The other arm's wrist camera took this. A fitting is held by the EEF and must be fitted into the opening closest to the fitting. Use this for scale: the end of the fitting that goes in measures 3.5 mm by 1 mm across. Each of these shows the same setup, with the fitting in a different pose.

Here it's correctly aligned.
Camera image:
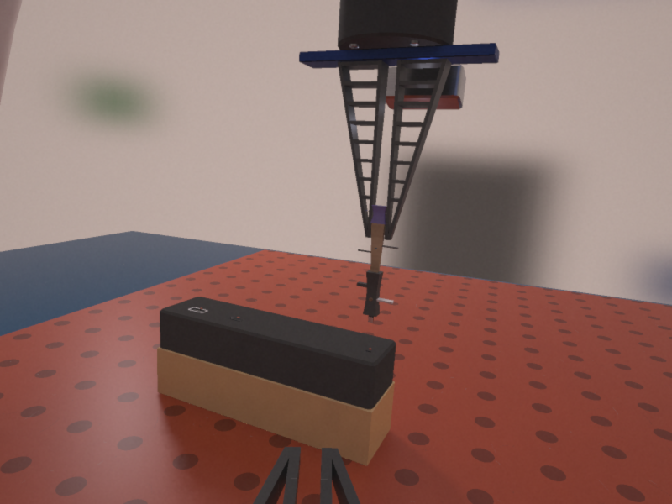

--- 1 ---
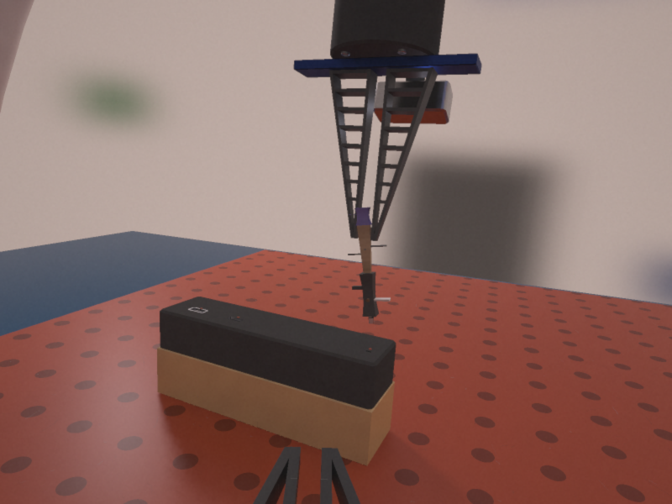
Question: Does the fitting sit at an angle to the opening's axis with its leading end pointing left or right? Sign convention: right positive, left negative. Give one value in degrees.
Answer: +9
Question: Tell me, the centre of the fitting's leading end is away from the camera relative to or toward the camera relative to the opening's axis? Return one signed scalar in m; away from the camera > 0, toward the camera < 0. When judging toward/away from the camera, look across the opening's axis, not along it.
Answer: +0.0019
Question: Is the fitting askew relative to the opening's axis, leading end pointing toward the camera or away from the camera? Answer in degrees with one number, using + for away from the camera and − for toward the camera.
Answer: -3
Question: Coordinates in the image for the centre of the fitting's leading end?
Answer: (371,323)
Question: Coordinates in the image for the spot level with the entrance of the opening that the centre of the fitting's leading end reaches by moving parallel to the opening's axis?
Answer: (369,350)
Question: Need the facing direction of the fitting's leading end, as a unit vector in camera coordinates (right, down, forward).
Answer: [0.08, 0.99, 0.13]

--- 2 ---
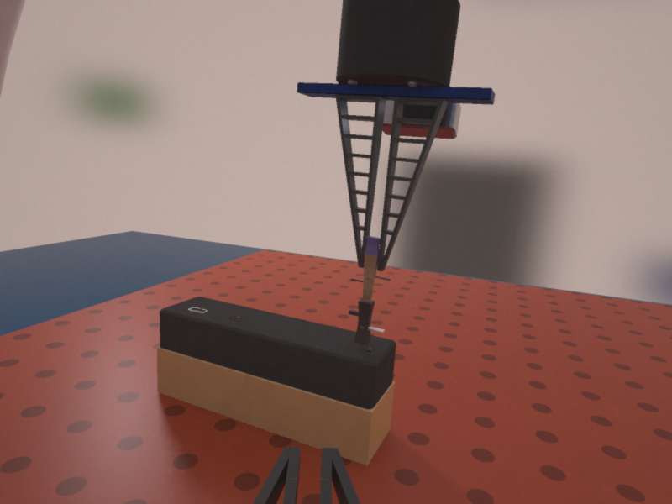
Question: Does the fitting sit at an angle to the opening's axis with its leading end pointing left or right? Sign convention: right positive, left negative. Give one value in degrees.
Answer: -2
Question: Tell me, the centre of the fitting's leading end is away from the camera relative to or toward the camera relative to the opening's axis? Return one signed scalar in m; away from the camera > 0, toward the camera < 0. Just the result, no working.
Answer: +0.0010
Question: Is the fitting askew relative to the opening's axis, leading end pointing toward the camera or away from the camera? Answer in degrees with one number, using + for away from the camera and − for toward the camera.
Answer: +1
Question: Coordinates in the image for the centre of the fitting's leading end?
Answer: (361,349)
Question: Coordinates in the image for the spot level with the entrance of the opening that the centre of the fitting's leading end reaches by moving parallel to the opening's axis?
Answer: (361,350)
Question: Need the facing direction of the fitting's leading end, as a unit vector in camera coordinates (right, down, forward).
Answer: [-0.09, 0.97, 0.21]

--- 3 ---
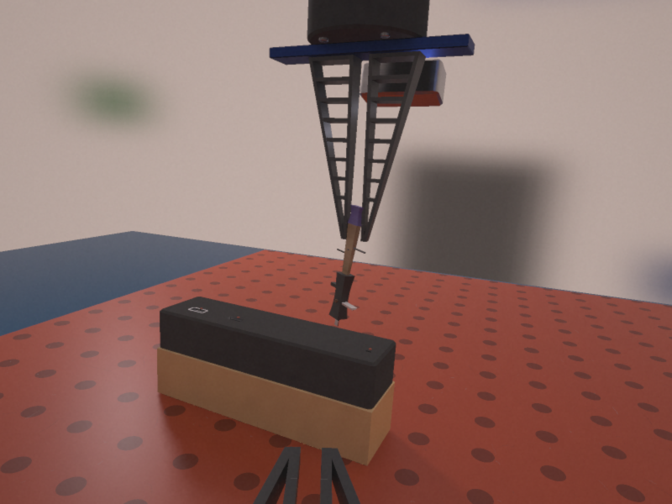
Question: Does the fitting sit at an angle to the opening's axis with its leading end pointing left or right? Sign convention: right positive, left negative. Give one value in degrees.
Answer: -6
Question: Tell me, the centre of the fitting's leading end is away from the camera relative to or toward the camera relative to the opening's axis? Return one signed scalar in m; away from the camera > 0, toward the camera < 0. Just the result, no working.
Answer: -0.0113
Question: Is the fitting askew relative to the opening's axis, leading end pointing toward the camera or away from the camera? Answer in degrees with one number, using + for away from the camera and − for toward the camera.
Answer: 0
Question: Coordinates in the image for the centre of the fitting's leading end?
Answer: (336,325)
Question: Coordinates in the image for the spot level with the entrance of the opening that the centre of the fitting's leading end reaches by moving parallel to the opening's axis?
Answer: (334,355)
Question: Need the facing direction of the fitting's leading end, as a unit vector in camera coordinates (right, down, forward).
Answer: [-0.17, 0.96, 0.20]

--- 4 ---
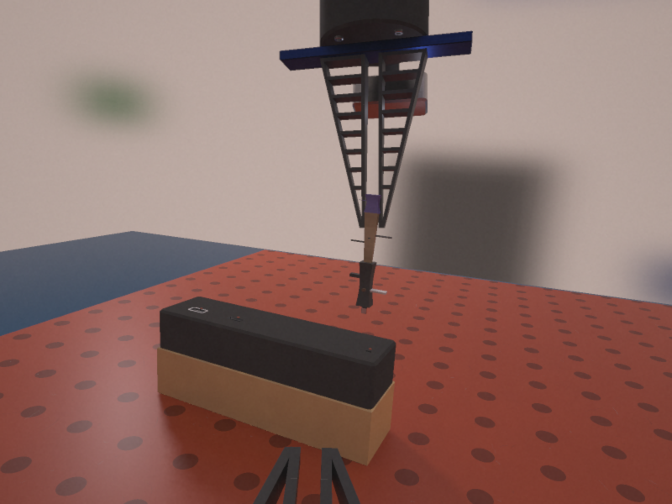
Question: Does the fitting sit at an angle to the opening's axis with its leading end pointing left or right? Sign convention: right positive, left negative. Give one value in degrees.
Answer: 0
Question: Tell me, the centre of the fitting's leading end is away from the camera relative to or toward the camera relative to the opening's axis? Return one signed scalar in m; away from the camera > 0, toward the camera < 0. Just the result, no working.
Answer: -0.0039
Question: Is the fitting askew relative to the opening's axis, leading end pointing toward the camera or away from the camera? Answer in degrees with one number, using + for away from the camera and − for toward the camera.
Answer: 0
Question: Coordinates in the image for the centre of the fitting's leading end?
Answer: (363,313)
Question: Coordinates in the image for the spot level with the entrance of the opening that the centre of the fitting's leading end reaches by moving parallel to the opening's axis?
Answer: (360,353)
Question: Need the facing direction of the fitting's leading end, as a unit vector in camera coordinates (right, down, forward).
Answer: [-0.07, 0.98, 0.19]

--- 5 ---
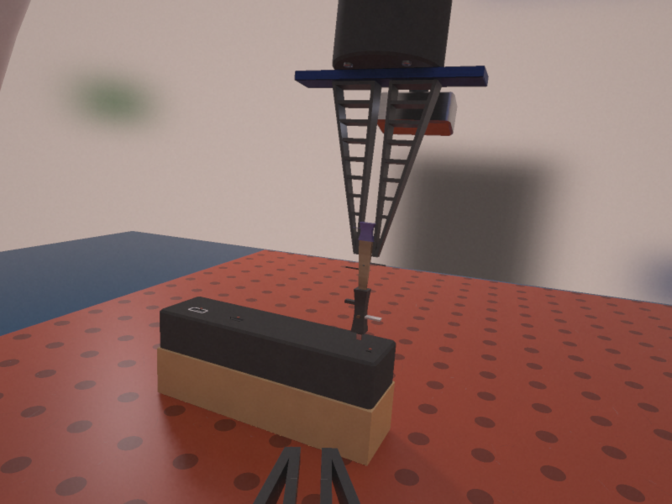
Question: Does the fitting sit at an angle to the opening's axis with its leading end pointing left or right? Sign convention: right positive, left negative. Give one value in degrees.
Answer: 0
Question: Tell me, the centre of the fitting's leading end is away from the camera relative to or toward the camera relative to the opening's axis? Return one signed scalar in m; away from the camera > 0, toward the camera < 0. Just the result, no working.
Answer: -0.0052
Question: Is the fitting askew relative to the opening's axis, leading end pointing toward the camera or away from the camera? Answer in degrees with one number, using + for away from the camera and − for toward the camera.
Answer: 0
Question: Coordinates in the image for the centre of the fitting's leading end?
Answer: (358,339)
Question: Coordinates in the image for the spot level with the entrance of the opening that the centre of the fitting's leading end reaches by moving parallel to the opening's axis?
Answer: (357,353)
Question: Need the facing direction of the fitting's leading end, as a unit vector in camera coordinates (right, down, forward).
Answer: [-0.06, 0.98, 0.19]

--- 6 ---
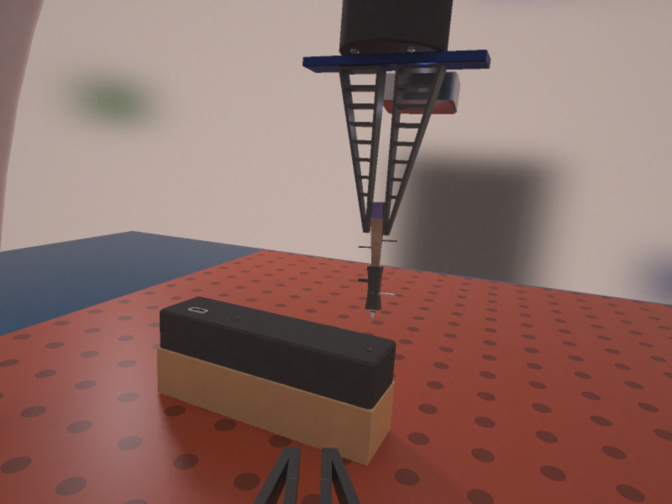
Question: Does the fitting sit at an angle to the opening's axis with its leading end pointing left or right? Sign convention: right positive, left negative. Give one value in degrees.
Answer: +2
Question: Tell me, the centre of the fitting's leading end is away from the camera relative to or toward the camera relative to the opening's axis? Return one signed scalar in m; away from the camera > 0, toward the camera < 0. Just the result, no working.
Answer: +0.0037
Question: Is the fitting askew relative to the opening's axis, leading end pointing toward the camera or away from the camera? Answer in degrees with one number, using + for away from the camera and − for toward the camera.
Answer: -10
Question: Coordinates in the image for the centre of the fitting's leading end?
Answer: (372,317)
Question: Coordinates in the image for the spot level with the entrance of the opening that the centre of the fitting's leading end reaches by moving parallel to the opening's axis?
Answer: (370,349)
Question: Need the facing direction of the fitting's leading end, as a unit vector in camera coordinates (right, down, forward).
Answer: [-0.05, 1.00, 0.01]
